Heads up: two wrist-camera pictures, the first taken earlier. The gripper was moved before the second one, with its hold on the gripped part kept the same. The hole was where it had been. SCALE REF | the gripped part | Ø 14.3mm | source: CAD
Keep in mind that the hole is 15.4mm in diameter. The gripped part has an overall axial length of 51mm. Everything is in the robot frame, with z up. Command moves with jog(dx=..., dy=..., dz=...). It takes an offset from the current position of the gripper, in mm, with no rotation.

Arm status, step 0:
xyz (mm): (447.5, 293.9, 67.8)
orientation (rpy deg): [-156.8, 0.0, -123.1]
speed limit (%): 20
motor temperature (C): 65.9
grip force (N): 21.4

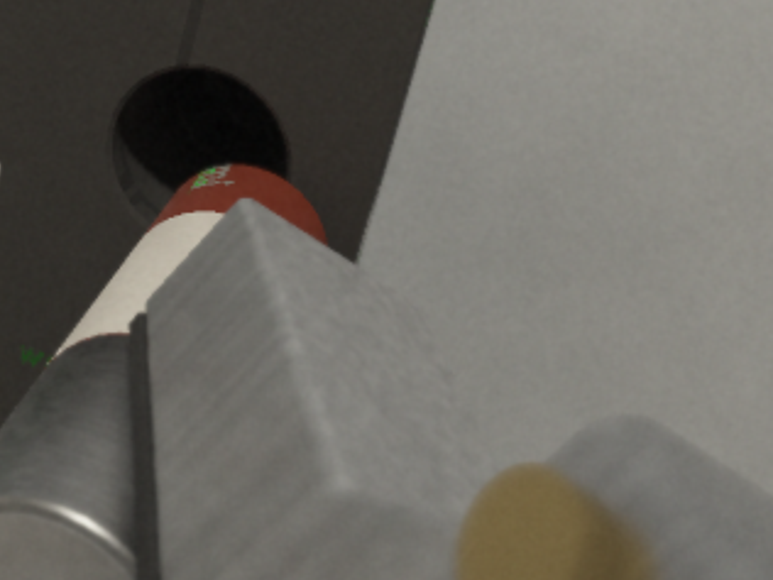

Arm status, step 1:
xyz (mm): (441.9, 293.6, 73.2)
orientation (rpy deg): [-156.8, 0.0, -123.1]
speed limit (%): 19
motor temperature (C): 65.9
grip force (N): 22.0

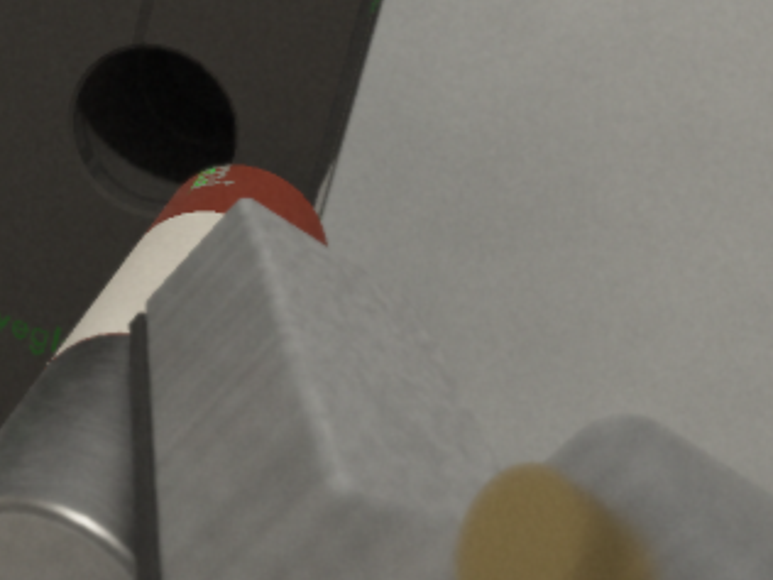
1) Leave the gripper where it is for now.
jog(dx=0.0, dy=0.0, dz=0.0)
